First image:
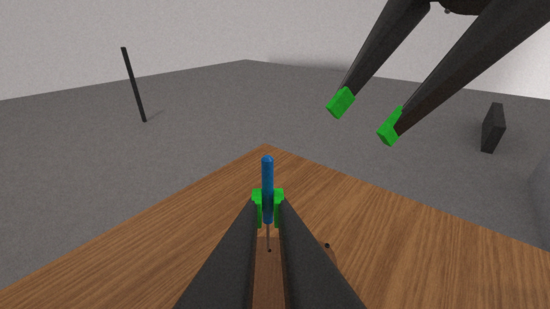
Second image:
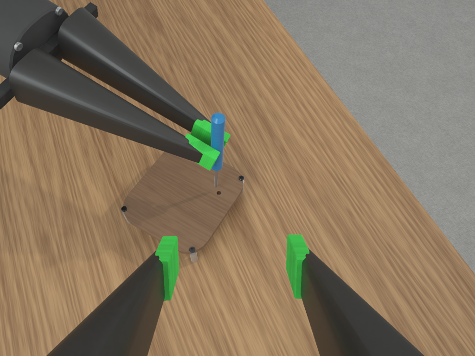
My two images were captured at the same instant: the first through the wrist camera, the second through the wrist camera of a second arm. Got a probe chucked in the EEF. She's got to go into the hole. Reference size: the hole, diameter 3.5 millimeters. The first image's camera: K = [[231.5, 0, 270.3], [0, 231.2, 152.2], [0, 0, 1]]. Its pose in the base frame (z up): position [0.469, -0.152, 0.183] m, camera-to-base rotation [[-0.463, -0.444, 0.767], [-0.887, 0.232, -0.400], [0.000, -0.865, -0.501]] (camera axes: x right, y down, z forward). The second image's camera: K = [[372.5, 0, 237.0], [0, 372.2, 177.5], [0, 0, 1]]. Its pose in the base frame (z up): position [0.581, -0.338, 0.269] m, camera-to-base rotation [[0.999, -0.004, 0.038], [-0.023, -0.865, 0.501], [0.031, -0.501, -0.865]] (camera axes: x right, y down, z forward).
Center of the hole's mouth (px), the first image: [269, 250]
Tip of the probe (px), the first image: [268, 250]
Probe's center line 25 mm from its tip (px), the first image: [268, 227]
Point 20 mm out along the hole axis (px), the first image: [269, 233]
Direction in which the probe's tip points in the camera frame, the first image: [0.00, 0.88, 0.47]
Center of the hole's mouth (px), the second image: [218, 192]
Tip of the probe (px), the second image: [215, 187]
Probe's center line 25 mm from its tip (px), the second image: [216, 171]
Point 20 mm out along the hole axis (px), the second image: [218, 179]
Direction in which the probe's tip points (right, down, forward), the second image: [-0.07, 0.48, 0.87]
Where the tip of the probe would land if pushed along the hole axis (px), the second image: [215, 190]
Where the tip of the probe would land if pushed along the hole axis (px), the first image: [268, 253]
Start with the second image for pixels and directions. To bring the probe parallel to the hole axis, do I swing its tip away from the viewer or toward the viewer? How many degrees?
1 degree toward
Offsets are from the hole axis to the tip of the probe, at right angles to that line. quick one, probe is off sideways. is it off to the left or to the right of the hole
to the left
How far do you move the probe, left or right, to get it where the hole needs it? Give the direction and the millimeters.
2 mm right
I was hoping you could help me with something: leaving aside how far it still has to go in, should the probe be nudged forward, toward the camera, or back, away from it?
forward
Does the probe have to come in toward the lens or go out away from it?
in
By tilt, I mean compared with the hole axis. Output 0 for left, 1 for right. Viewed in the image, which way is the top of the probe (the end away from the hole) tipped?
1
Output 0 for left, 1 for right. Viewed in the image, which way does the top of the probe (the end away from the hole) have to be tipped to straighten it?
0
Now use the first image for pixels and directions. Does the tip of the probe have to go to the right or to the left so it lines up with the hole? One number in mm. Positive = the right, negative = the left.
1
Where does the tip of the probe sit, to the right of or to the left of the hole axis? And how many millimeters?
1 mm left
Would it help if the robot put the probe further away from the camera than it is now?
Yes
